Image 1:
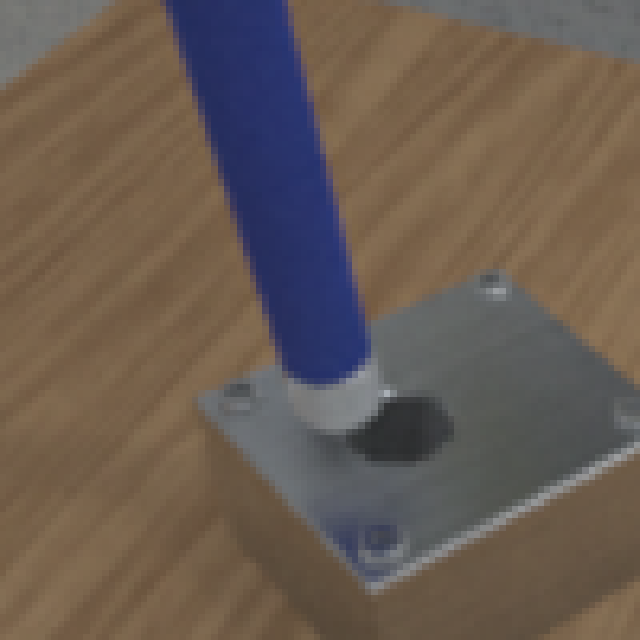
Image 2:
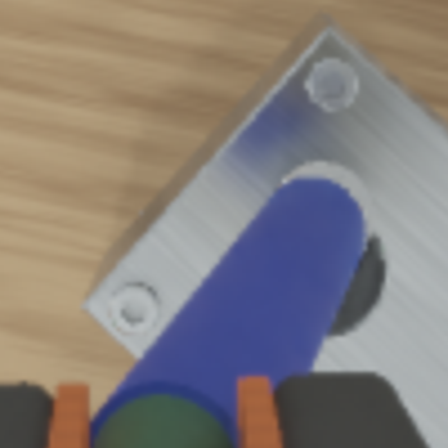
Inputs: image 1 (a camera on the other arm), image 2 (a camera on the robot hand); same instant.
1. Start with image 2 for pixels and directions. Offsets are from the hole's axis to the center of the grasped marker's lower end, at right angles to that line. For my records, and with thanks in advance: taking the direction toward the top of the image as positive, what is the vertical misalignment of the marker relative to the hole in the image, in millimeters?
+8.7 mm

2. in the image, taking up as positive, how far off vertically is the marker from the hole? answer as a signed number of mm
+8.7 mm

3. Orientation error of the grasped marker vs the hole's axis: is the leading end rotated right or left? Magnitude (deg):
Right, 9 degrees

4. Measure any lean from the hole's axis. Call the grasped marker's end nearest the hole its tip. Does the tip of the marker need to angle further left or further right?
Further left
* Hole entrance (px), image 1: (398, 426)
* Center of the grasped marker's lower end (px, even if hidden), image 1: (339, 400)
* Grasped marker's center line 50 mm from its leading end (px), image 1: (270, 156)
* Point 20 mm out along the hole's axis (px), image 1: (383, 327)
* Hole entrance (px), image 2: (324, 271)
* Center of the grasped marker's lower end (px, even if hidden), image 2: (324, 211)
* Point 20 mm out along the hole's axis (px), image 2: (330, 310)
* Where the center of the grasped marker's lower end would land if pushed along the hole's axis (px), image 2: (323, 205)
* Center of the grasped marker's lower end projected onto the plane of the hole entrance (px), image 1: (342, 419)
